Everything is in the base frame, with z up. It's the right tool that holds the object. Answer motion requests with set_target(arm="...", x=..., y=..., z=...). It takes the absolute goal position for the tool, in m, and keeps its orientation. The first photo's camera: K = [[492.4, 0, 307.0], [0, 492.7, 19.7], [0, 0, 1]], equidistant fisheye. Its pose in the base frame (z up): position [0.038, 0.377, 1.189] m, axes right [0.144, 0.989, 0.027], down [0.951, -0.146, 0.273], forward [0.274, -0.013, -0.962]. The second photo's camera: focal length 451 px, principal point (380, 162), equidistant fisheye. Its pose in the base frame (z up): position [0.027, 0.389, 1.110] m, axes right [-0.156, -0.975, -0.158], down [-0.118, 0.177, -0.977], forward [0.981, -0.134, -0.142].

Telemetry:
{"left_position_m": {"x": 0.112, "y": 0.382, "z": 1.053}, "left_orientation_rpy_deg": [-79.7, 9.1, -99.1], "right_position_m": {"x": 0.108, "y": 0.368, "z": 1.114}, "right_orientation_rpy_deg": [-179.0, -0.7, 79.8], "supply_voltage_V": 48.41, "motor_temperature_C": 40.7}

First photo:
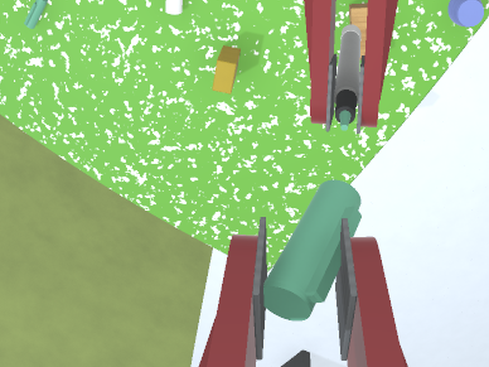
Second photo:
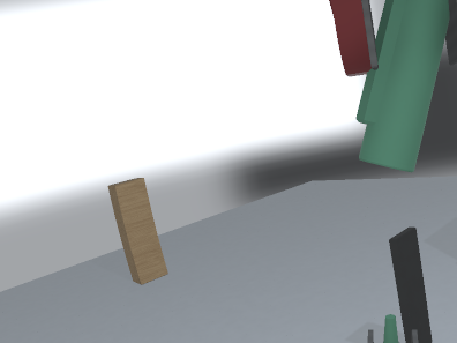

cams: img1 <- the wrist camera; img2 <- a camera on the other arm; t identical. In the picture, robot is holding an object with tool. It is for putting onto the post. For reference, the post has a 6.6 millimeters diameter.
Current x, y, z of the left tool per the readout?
{"x": 0.112, "y": 0.382, "z": 1.053}
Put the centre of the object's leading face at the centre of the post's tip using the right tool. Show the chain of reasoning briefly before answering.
Now at {"x": 0.108, "y": 0.368, "z": 1.114}
Move by {"x": -0.002, "y": 0.004, "z": -0.029}
x: 0.108 - 0.002 = 0.106
y: 0.368 + 0.004 = 0.372
z: 1.114 - 0.029 = 1.085
=> set_target(arm="right", x=0.106, y=0.372, z=1.085)
